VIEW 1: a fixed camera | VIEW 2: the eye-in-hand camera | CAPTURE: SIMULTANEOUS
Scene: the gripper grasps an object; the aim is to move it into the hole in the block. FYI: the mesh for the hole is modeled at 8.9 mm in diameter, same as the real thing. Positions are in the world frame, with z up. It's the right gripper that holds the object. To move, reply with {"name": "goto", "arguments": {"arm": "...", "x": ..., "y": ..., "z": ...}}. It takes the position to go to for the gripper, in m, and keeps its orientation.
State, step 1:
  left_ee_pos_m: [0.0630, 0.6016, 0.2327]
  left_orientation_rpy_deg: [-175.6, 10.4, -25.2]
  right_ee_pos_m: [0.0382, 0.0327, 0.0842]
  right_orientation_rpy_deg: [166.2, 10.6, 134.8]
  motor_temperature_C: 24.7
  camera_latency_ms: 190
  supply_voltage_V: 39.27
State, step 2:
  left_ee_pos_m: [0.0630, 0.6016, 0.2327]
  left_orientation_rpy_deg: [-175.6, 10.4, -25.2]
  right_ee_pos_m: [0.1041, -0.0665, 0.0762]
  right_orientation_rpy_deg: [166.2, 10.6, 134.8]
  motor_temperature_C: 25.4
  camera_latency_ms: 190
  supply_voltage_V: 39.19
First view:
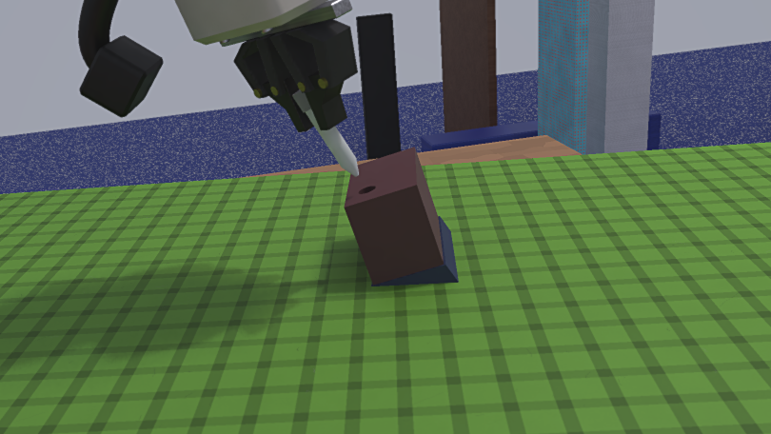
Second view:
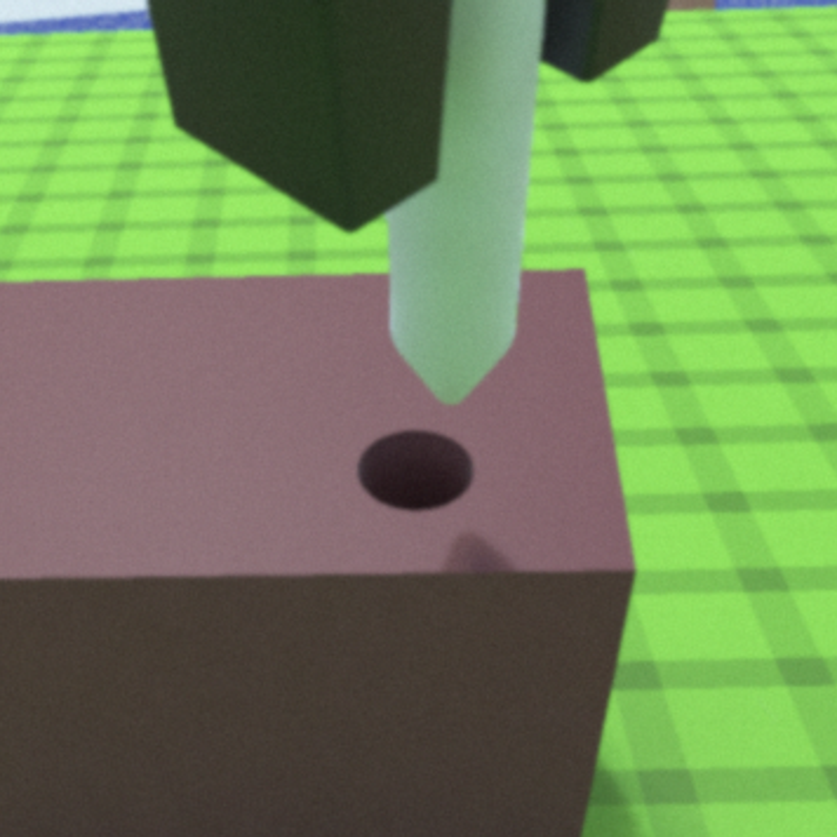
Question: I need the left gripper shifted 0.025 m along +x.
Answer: {"name": "goto", "arguments": {"arm": "left", "x": 0.0880, "y": 0.6016, "z": 0.2327}}
